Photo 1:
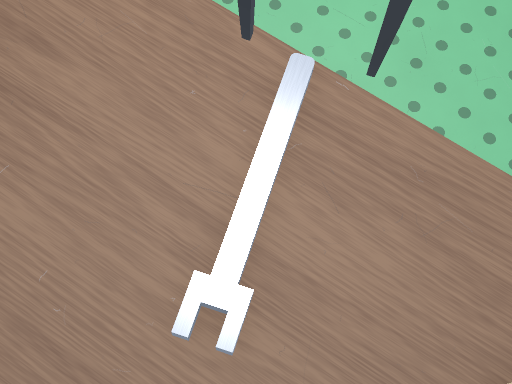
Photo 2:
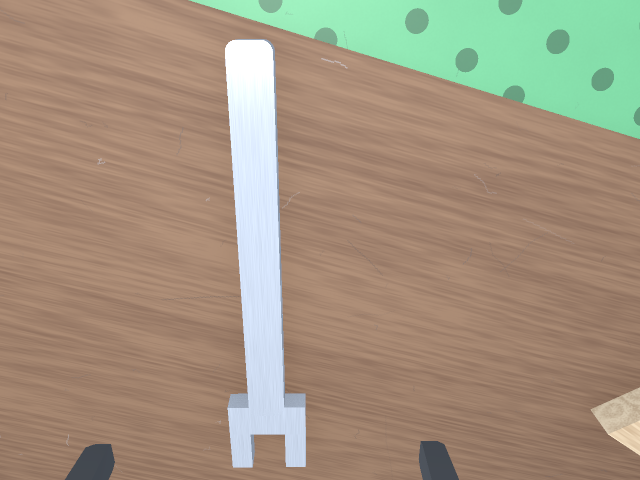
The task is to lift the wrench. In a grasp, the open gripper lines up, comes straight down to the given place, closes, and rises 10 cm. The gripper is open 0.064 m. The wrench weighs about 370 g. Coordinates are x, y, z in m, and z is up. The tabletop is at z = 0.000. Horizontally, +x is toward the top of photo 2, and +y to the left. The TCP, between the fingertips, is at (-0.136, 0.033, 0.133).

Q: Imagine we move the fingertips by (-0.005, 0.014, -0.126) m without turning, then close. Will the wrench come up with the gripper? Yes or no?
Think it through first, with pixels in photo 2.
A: Open fingertips: (186, 236) and (331, 235)
Their height above the table: 0.007 m
Way in: clear.
The fingers overlap it by 0.004 m from their tips.
Width at the pads: 0.017 m
Once gripped, the pads press on it head-on.
Weight: about 370 g
Center of mass: (262, 306), 0.037 m horizontally from the middle of where it's gripped
The pads can hold that.
Answer: Yes

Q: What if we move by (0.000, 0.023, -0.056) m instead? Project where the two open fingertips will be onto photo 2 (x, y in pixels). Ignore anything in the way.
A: (104, 310) and (310, 308)

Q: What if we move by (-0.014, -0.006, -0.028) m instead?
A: (182, 407) and (417, 405)

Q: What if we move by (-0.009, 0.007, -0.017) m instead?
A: (117, 423) and (376, 420)
